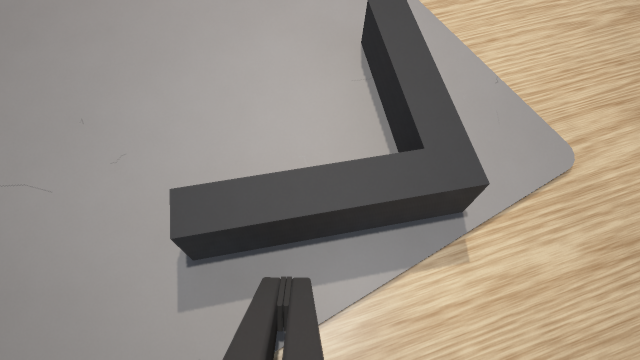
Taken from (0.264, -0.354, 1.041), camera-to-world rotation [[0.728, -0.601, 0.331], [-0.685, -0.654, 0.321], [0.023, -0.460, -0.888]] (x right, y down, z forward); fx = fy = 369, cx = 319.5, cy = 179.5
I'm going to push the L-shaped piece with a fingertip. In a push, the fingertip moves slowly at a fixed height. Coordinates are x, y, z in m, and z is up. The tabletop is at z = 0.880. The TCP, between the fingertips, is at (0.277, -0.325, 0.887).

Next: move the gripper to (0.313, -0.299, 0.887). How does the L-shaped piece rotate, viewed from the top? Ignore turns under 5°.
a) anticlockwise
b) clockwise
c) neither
b

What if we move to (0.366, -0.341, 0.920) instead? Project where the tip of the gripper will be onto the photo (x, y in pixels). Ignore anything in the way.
(479, 144)
